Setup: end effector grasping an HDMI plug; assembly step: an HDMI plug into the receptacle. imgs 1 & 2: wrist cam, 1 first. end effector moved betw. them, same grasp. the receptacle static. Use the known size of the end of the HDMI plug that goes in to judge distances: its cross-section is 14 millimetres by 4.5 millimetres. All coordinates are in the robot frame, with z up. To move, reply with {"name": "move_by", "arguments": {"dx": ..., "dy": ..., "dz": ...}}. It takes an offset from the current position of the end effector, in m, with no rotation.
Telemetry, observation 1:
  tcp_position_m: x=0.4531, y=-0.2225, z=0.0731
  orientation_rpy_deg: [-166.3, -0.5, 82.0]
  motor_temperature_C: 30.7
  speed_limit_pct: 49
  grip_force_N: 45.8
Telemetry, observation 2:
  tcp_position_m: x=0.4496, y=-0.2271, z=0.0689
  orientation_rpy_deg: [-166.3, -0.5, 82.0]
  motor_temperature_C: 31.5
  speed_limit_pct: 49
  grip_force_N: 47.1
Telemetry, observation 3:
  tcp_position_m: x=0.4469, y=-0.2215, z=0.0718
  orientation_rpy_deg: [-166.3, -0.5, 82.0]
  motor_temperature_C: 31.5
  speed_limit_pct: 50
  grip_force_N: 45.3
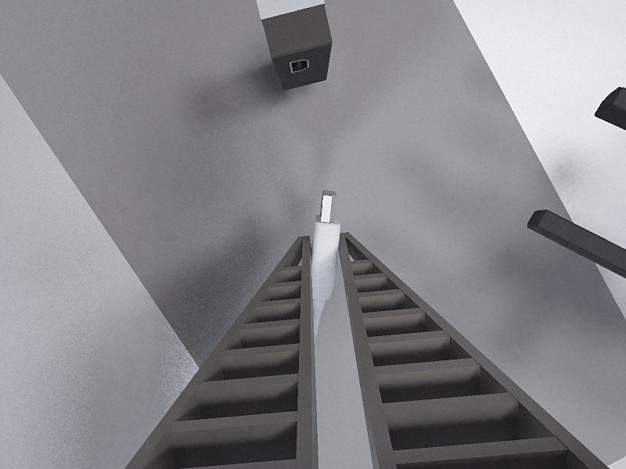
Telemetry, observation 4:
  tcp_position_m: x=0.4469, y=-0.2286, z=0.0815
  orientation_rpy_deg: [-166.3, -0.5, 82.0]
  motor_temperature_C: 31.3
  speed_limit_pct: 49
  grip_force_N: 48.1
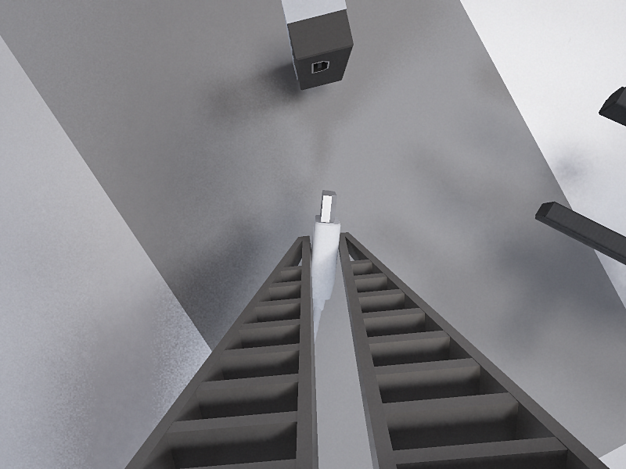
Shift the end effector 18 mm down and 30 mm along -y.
{"name": "move_by", "arguments": {"dx": 0.0000, "dy": -0.0300, "dz": -0.0180}}

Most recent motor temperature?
31.3 C

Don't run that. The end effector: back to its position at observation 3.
{"name": "move_by", "arguments": {"dx": 0.0000, "dy": 0.0071, "dz": -0.0097}}
